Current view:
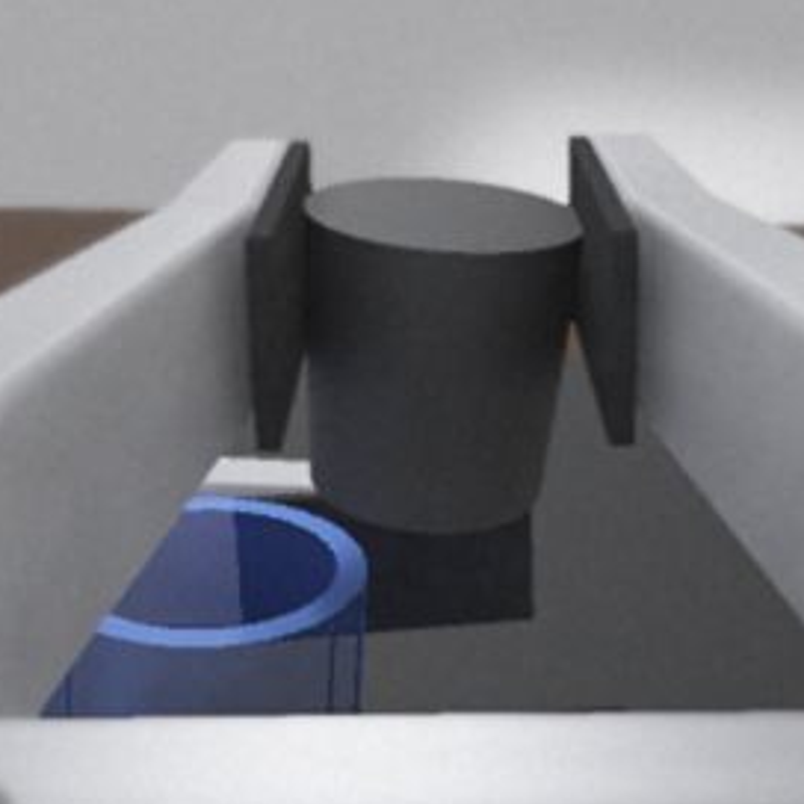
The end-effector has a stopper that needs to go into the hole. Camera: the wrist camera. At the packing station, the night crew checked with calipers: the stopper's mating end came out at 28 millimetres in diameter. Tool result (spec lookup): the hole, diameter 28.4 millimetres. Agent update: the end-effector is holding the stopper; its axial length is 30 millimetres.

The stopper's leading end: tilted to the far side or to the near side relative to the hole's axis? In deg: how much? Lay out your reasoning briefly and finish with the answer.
If it were straight, the stopper would be seen about 68° from end-on
It's seen about 64° from end-on
Its top leans 68 - 64 = 4° to the near side, so its leading end points to the far side
So: far side, 4°
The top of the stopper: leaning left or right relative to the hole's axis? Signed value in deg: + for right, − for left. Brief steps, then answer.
Leading end at [425, 475]
30 mm back along its center line: [445, 213]
If it were straight, that would be at [440, 208]
The difference has a component of 3.1 px right
At about 9.42 px/mm, that's 3.1 / 9.42 = 0.3 mm
Its top leans asin(0.3 / 30) = 1° that way, so its leading end points left
So: 1
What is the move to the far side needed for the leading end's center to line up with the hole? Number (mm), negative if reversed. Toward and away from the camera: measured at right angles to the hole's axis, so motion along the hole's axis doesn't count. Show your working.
Leading end at [425, 475], hole at [205, 563]
Gap along the axis ≈ 8.2 mm
Pushed straight in, it lands at [421, 545]
Its miss has a component of 23.6 px to the far side
Scale that way ≈ 4.07 px/mm
Offset = 23.6 / 4.07 = 5.8 mm
So: -5.8
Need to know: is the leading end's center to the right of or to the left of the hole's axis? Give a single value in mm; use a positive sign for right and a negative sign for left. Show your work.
Leading end at [425, 475], hole at [205, 563]
Gap along the axis ≈ 8.2 mm
Pushed straight in, it lands at [421, 545]
Its miss has a component of 215.2 px right
Scale that way ≈ 9.21 px/mm
Offset = 215.2 / 9.21 = 23.4 mm
So: 23.4
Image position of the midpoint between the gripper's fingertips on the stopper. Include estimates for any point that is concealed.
[440, 221]
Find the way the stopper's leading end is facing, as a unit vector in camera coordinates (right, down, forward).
[-0.07, 0.97, 0.24]
